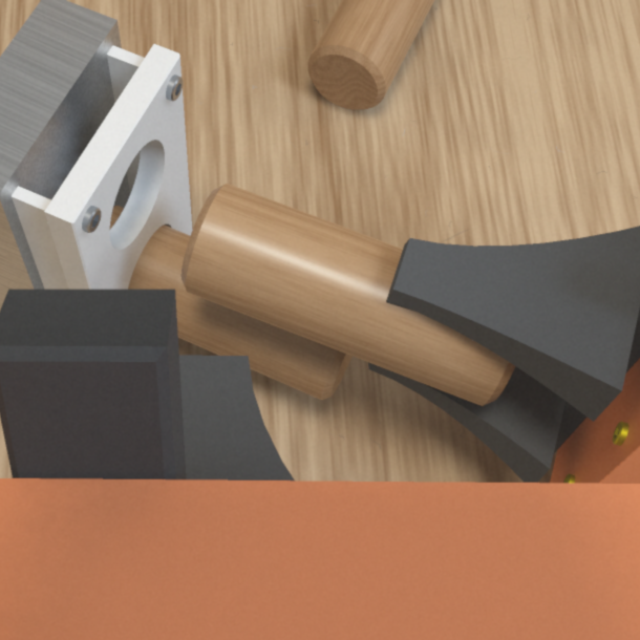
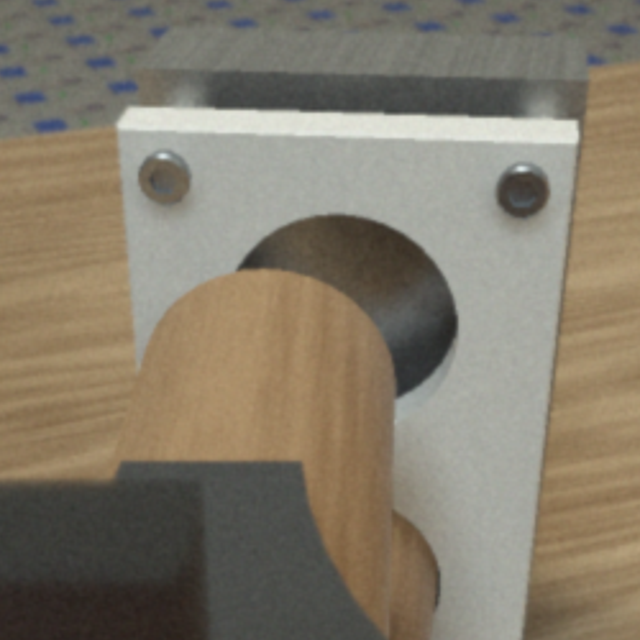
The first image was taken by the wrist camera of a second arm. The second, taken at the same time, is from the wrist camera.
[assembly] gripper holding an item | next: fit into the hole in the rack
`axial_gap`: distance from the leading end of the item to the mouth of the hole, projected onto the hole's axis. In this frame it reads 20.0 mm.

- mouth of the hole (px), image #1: (138, 195)
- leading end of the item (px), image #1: (200, 235)
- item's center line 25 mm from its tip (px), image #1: (297, 272)
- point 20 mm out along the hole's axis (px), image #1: (210, 225)
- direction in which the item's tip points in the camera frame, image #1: [-0.93, -0.37, 0.09]
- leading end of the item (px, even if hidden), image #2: (269, 378)
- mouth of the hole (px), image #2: (339, 329)
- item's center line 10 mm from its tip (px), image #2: (261, 427)
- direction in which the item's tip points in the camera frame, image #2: [0.08, -0.65, 0.75]
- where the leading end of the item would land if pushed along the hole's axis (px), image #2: (295, 302)
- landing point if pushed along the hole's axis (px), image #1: (126, 204)
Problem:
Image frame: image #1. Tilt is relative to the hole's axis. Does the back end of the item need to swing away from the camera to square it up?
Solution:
No
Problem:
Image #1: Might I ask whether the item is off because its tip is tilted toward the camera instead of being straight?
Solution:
Yes
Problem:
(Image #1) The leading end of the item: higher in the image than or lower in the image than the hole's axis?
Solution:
lower
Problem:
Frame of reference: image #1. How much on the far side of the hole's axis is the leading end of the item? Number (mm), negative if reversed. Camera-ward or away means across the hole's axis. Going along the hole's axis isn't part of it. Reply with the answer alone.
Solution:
-5.5
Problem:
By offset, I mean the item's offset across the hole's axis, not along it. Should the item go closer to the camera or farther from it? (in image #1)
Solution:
Farther
